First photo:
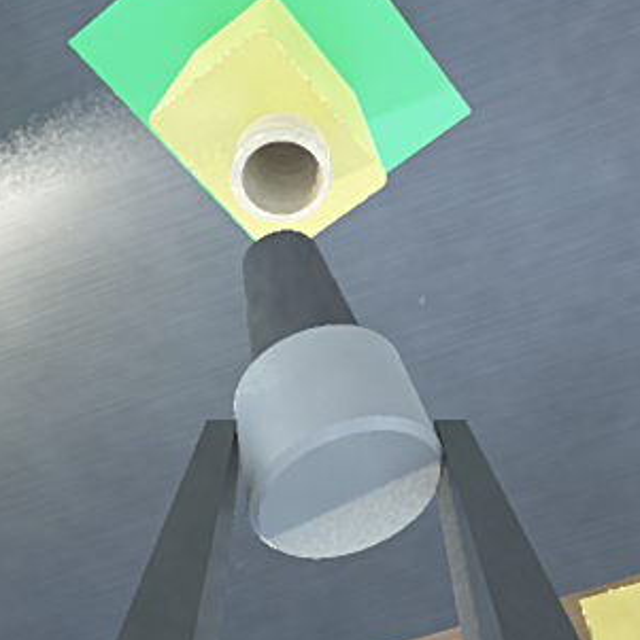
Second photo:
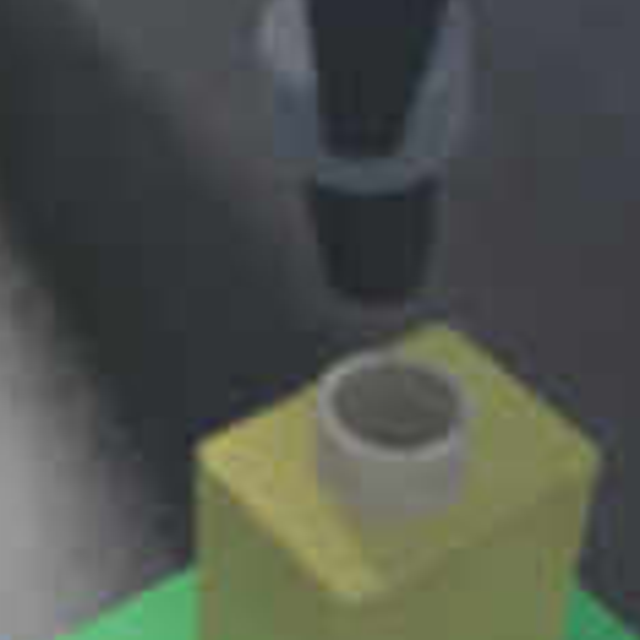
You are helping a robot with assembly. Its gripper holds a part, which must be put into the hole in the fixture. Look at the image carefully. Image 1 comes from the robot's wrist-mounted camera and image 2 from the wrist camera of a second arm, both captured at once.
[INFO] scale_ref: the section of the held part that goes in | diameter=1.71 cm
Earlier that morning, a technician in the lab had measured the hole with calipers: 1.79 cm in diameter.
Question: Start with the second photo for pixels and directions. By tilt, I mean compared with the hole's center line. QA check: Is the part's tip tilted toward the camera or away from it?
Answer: The tip is tilted 12° away from the camera.
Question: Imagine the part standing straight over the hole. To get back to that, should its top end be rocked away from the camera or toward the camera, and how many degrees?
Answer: Away from the camera, 12 degrees.
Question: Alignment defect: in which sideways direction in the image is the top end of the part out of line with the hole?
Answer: Left
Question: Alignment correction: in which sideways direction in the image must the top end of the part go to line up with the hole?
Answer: Right
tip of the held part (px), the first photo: (281, 261)
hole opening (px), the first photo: (281, 178)
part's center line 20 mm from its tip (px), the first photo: (305, 343)
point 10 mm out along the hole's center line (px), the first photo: (281, 198)
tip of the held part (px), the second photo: (374, 264)
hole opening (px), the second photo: (395, 404)
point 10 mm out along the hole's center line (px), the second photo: (401, 353)
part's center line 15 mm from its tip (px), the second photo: (371, 191)
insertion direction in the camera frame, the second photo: [-0.01, 0.79, 0.61]
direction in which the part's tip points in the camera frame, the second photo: [0.12, 0.65, 0.75]
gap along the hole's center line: 26.0 mm
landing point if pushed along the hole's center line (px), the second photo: (360, 403)
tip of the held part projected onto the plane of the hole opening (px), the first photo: (282, 198)
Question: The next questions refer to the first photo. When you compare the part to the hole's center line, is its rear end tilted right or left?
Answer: right
